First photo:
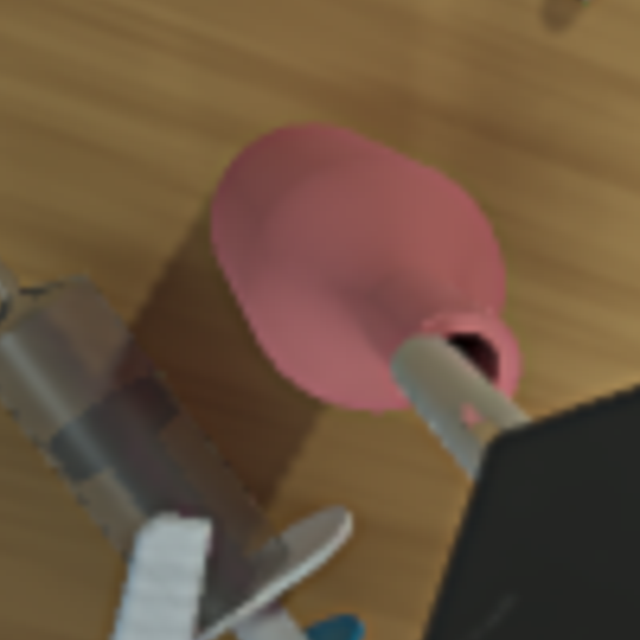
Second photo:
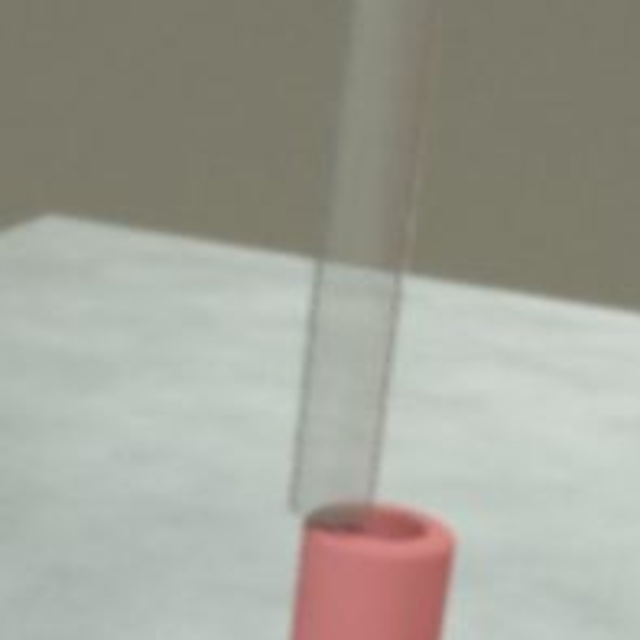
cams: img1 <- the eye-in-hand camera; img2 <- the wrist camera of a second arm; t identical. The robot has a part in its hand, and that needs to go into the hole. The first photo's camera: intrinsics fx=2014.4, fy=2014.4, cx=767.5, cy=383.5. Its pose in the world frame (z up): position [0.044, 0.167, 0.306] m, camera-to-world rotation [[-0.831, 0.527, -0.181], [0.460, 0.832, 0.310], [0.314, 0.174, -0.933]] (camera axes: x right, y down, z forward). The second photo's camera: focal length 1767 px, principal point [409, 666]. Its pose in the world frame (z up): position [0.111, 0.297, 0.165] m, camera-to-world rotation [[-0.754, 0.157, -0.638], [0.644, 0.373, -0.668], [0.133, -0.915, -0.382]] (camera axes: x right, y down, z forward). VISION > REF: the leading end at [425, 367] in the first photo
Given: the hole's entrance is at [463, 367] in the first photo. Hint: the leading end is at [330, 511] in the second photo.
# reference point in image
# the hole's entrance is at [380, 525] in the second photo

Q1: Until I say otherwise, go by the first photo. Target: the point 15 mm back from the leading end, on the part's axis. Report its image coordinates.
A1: [453, 397]

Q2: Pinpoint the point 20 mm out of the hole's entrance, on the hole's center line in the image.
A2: [506, 408]

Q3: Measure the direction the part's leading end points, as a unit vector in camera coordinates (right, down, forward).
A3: [-0.31, -0.17, 0.93]

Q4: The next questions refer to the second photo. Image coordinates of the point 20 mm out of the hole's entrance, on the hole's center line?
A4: [419, 235]

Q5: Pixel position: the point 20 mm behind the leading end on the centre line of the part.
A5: [366, 218]

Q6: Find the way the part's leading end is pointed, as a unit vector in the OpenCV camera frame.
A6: [-0.13, 0.91, 0.38]

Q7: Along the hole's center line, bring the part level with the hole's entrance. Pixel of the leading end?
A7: [329, 520]

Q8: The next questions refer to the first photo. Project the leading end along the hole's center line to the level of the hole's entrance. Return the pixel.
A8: [424, 366]

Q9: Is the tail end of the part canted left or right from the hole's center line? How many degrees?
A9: 0°

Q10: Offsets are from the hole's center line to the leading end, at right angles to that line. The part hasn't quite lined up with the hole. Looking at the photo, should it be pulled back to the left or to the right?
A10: It should be pulled back to the right.

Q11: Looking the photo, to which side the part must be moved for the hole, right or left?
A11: Right

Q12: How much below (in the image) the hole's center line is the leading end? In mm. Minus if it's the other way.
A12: -0.3

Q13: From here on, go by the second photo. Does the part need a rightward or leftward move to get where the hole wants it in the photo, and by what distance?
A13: Rightward, 3.6 mm

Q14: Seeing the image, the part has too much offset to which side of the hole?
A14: The left
